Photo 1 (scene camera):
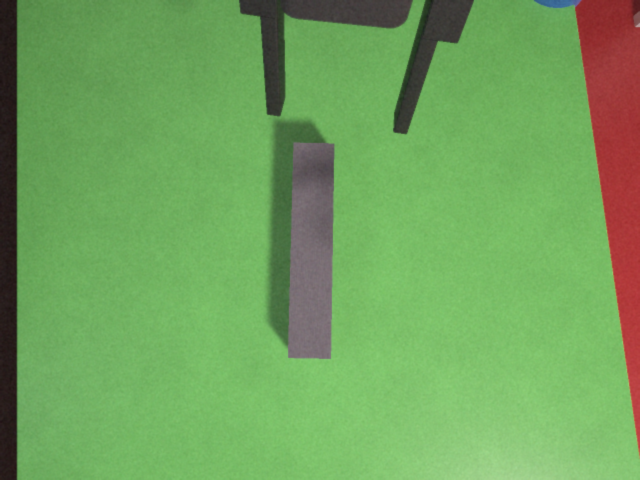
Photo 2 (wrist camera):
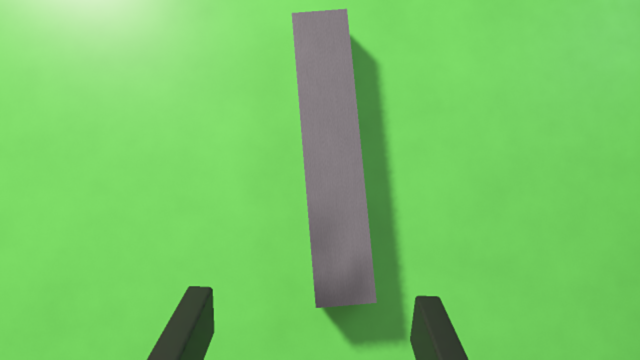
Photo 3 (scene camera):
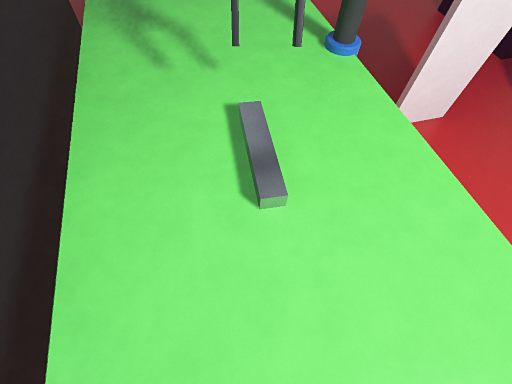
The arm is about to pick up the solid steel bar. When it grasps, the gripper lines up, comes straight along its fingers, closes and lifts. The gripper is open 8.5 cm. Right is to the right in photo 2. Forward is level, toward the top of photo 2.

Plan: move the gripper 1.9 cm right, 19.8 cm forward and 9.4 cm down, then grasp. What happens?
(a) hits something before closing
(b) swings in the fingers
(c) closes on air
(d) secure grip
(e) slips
c
